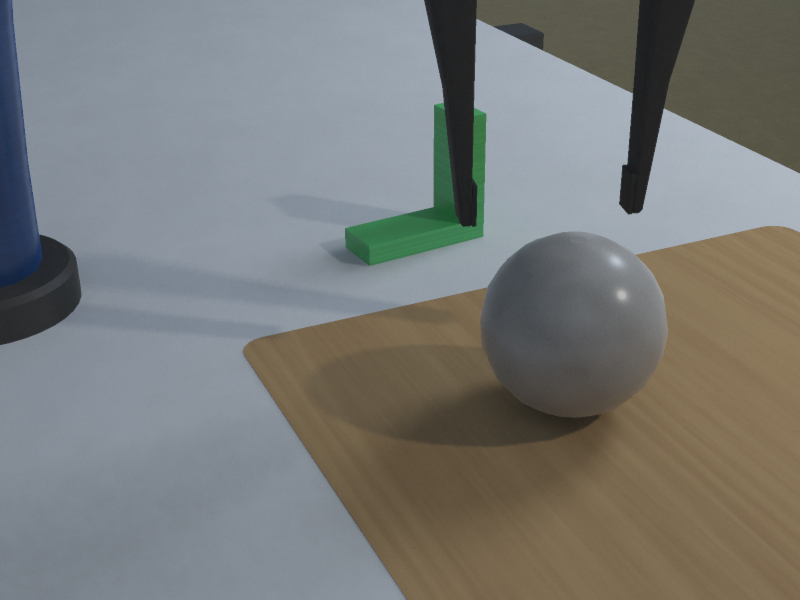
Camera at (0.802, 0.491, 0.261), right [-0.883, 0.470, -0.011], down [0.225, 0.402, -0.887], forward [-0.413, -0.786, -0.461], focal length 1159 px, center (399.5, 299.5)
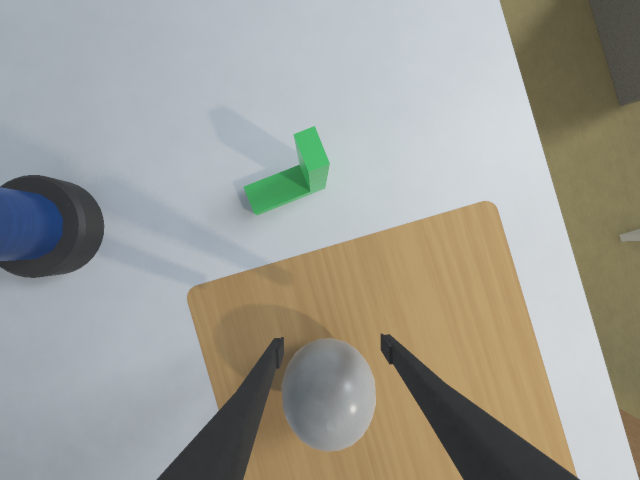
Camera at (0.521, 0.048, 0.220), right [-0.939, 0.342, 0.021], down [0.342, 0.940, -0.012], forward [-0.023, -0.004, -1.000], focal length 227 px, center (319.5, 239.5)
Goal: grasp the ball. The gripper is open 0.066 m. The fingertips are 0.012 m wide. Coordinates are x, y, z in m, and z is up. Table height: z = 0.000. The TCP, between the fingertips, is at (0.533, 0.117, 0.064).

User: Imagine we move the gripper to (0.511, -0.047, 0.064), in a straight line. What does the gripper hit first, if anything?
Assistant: Nothing

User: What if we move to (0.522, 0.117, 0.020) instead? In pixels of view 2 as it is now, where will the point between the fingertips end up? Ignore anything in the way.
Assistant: (340, 316)

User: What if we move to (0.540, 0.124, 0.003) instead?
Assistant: (323, 324)

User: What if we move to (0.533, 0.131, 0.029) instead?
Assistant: (334, 340)

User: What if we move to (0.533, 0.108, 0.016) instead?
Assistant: (324, 309)
